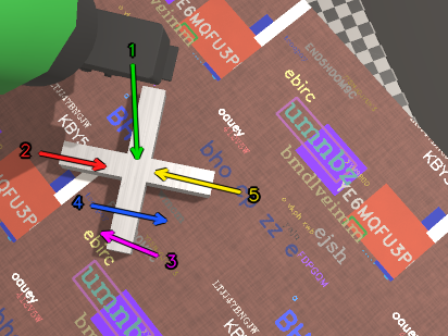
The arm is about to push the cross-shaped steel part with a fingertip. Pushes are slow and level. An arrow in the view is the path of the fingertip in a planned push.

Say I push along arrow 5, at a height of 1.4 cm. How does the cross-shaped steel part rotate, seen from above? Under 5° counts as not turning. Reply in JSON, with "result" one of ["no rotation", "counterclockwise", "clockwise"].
{"result": "no rotation"}
